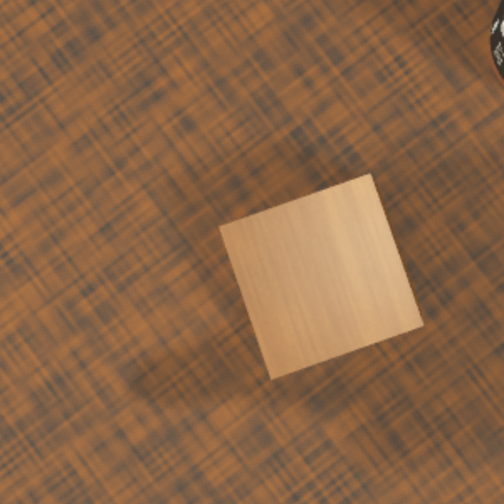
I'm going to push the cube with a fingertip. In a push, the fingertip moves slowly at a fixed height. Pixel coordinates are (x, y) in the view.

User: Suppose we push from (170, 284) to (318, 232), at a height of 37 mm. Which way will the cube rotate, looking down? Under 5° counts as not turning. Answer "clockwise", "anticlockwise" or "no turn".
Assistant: clockwise
